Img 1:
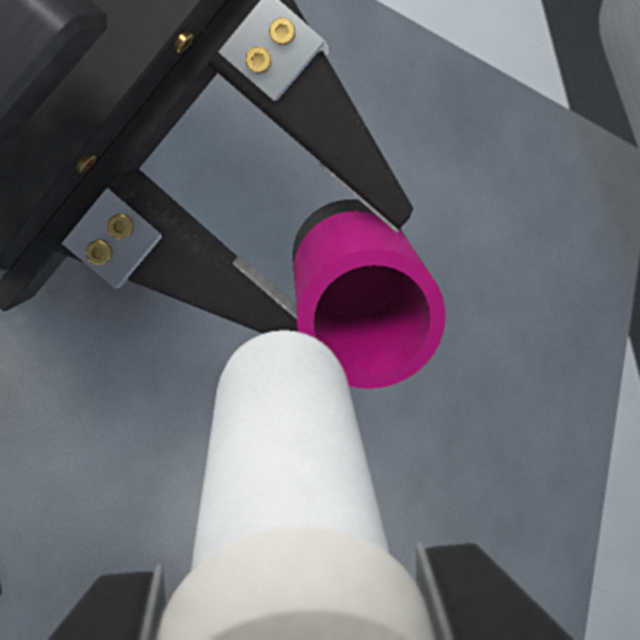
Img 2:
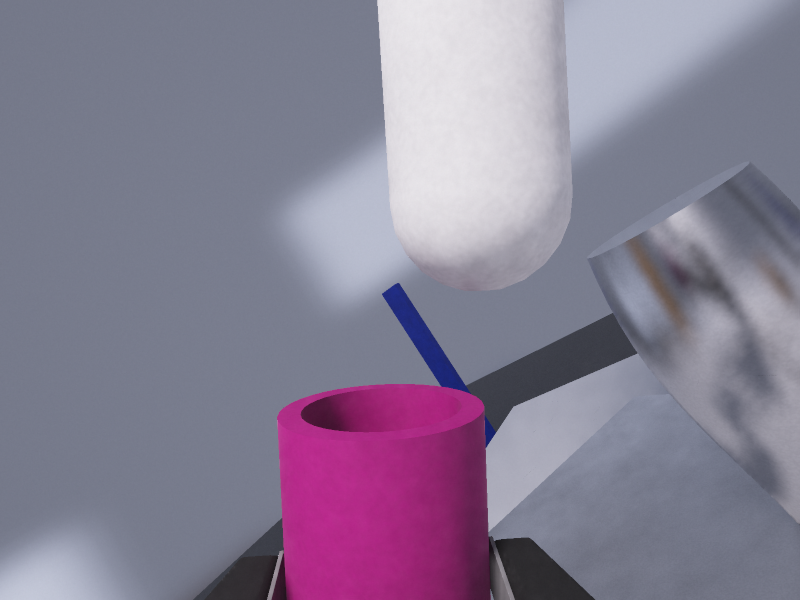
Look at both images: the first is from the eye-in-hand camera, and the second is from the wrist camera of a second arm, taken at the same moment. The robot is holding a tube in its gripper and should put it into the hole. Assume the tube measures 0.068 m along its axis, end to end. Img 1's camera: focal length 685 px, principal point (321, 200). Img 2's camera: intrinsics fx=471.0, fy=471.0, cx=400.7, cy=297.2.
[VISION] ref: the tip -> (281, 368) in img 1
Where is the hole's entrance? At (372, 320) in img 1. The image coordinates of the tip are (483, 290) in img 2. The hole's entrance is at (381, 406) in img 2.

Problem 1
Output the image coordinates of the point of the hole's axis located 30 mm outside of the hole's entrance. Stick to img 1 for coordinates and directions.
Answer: (397, 394)

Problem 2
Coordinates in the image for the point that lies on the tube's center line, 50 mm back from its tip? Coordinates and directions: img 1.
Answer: (292, 577)

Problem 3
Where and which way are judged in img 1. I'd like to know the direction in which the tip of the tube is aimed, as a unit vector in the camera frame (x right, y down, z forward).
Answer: [-0.08, -0.21, 0.97]

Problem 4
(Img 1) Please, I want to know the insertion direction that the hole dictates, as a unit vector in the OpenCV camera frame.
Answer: [-0.07, -0.23, 0.97]

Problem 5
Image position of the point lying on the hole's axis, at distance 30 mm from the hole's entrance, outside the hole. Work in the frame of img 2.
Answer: (373, 207)

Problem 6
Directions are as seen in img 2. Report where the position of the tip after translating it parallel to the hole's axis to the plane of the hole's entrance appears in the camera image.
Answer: (488, 429)

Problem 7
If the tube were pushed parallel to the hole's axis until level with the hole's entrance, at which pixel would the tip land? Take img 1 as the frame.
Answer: (281, 328)

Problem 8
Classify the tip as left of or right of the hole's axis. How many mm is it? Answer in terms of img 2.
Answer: Right, 14.4 mm

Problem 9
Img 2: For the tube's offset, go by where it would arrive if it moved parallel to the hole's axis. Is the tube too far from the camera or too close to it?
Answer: Too close to the camera, by 12.0 mm.

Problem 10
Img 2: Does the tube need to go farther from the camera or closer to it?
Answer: Farther from the camera, by 12.0 mm.

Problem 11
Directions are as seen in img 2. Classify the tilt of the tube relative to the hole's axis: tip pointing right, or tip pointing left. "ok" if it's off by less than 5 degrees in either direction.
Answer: ok

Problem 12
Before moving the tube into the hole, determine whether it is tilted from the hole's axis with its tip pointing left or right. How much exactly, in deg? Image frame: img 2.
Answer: Right, 1 degree

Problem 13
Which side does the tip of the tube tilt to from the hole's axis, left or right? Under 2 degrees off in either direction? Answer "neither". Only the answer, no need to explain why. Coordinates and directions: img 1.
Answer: neither

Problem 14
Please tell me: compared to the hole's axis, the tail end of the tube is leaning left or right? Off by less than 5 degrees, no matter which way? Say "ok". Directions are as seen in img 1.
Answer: ok
